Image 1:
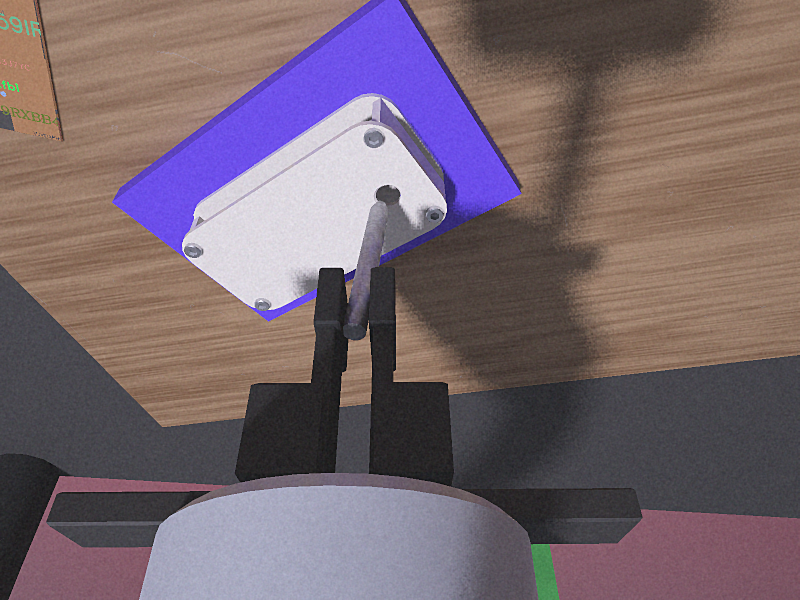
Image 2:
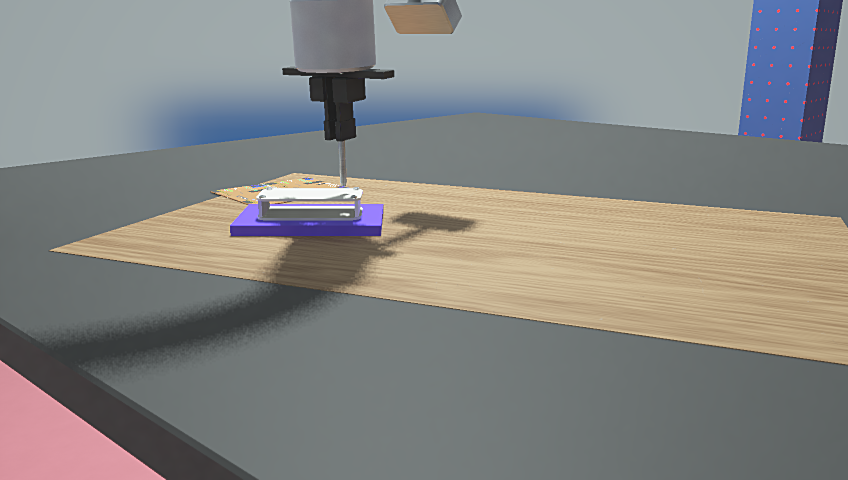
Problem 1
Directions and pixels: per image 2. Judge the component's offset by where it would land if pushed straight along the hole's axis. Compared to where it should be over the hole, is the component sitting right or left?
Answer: left
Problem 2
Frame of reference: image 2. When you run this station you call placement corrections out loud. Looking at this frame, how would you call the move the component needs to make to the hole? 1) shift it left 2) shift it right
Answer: 2
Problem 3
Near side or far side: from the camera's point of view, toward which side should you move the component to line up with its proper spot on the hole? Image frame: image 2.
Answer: Near side
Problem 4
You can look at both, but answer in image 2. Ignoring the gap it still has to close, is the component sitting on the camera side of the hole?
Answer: No
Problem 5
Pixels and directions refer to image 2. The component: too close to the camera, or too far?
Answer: Too far
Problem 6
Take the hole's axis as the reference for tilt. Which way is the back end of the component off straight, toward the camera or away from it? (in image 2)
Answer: Away from the camera, by 7°.
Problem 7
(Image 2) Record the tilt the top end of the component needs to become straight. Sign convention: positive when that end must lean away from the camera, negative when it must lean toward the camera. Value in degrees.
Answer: -7°
